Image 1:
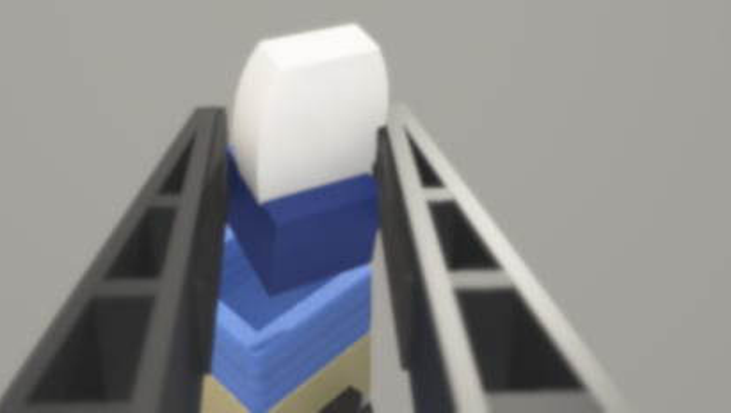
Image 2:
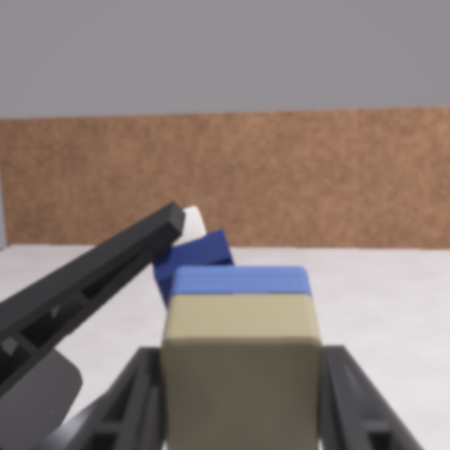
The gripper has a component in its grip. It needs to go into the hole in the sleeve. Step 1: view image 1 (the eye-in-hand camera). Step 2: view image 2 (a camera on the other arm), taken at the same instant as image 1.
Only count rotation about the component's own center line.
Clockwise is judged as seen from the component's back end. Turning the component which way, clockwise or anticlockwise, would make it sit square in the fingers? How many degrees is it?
26.4° clockwise
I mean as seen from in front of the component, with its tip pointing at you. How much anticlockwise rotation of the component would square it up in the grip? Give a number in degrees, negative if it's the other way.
+26.4
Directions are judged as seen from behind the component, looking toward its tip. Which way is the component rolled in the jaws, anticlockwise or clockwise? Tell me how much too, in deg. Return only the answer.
26.4° anticlockwise
